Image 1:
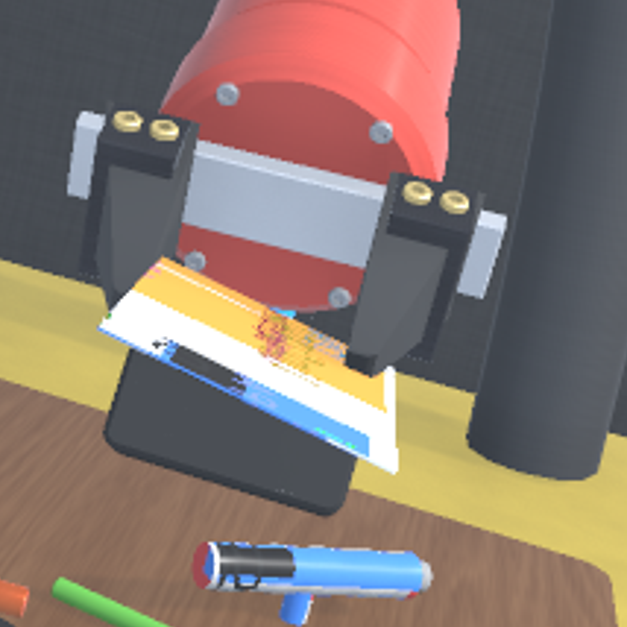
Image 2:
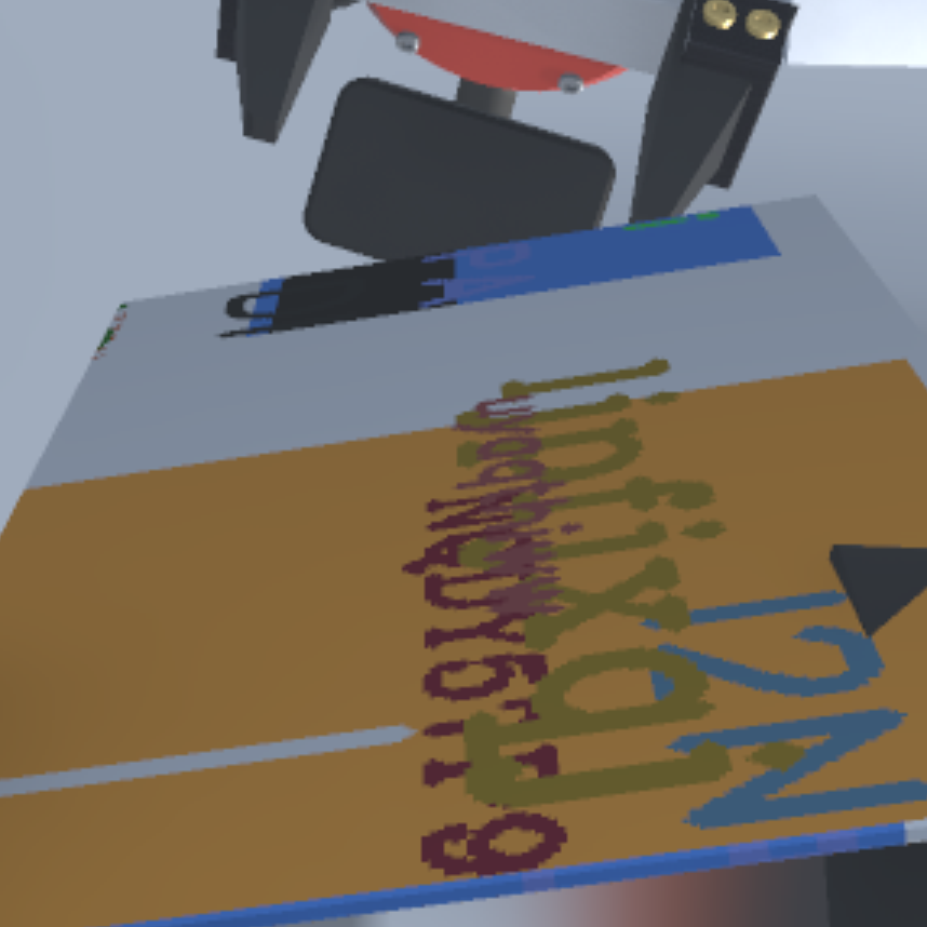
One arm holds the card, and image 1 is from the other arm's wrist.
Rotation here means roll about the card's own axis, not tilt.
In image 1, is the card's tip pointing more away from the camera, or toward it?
Toward

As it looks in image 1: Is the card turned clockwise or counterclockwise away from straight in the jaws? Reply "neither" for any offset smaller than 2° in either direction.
Clockwise

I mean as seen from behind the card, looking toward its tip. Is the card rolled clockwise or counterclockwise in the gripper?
Counterclockwise

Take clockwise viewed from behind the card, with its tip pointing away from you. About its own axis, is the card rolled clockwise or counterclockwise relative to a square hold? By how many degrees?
Counterclockwise, 12°
